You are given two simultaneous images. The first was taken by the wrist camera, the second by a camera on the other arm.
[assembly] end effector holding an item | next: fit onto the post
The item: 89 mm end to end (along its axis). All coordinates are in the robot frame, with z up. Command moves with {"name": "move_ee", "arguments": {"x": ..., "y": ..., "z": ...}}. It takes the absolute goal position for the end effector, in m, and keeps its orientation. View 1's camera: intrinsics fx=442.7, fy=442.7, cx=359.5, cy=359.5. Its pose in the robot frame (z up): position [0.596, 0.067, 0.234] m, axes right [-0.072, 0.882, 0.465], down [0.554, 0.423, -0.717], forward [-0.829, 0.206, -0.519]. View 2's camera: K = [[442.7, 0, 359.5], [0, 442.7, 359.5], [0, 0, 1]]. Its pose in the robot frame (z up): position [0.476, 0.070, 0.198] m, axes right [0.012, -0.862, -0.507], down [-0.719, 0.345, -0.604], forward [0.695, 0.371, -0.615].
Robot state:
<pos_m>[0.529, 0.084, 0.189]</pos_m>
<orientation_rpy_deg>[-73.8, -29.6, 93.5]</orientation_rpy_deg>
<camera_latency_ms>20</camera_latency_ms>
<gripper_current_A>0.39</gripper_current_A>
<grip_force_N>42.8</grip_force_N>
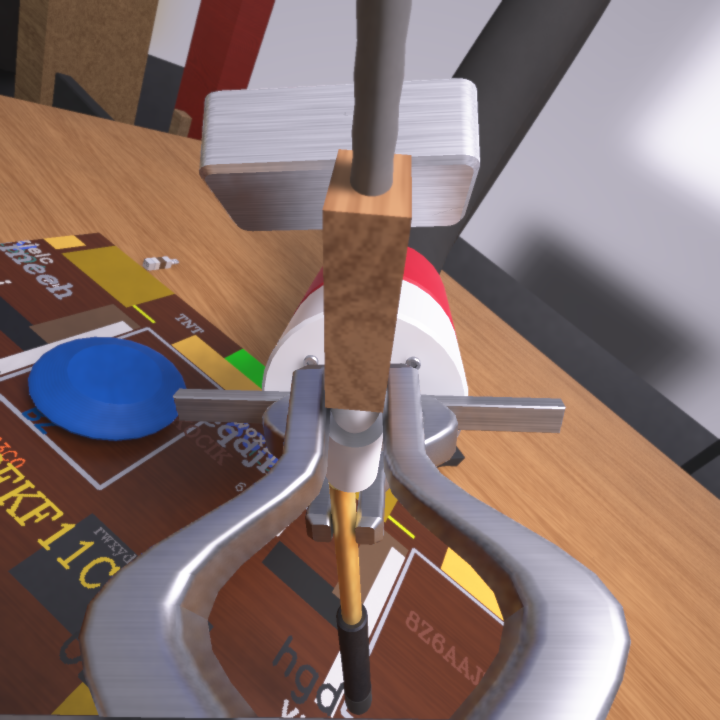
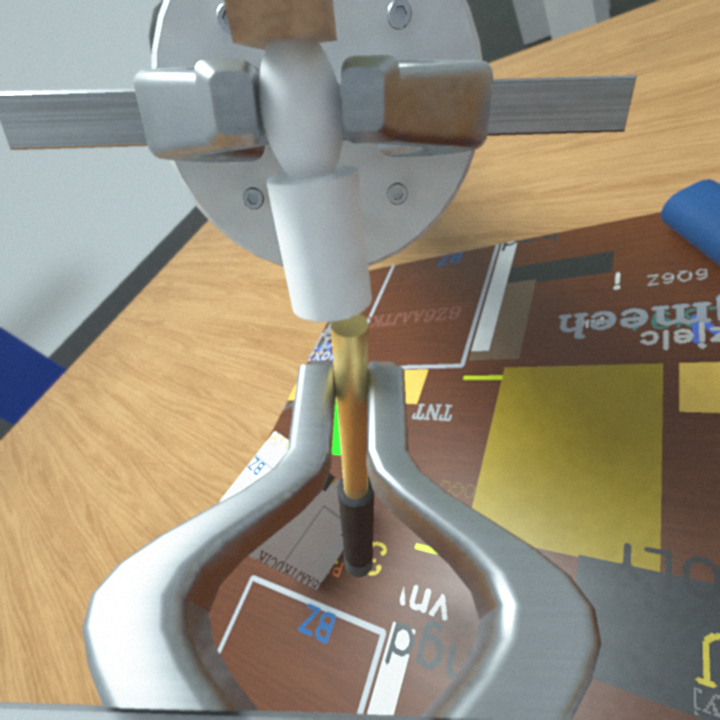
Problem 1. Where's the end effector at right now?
[0.529, 0.084, 0.189]
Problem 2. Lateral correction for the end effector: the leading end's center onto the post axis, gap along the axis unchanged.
{"name": "move_ee", "arguments": {"x": 0.529, "y": 0.082, "z": 0.188}}
